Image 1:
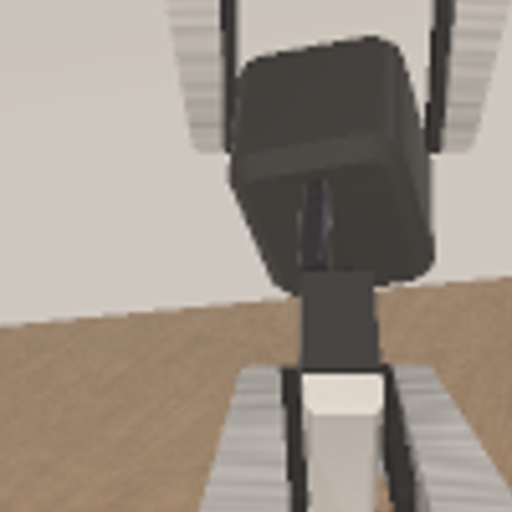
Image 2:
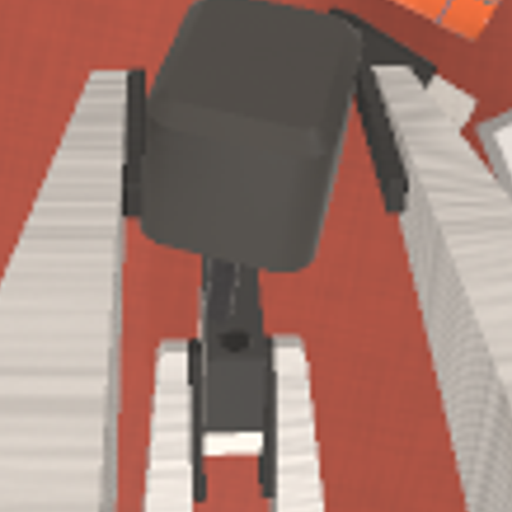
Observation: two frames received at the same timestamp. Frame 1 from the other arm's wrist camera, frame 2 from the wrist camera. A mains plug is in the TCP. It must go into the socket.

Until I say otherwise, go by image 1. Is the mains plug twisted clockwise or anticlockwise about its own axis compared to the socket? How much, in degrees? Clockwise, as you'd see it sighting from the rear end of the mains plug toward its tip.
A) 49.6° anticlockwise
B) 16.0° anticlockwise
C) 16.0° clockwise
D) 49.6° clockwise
C
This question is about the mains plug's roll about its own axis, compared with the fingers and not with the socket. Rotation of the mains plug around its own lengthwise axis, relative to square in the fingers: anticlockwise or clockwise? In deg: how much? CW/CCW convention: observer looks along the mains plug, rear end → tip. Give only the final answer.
clockwise, 16.2°
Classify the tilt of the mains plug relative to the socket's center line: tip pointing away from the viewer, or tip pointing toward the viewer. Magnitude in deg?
away, 6.8°
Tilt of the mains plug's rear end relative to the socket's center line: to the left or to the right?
right
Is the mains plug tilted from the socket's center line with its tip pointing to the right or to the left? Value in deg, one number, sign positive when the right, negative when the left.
-4.1
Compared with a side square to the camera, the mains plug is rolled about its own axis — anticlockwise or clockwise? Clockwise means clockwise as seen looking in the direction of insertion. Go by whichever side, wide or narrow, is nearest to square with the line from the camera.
clockwise
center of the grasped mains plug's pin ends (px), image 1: (330, 318)
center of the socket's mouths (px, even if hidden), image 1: (332, 350)
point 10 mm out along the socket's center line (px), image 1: (330, 301)
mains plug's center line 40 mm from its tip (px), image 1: (337, 126)
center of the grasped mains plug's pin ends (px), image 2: (232, 270)
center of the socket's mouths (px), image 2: (232, 298)
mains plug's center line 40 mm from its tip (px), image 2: (258, 78)
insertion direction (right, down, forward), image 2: [-0.01, 0.88, 0.47]
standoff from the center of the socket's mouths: 6.3 mm
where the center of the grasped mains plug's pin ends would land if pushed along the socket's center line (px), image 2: (231, 298)
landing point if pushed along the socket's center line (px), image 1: (332, 350)
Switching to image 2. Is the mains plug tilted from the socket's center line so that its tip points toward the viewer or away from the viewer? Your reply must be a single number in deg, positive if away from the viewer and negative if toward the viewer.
6.8
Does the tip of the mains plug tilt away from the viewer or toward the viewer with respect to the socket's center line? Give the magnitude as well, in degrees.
away, 6.8°
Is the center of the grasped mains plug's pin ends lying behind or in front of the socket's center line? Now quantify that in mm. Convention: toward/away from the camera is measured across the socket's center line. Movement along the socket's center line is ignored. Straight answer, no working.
0.0 mm
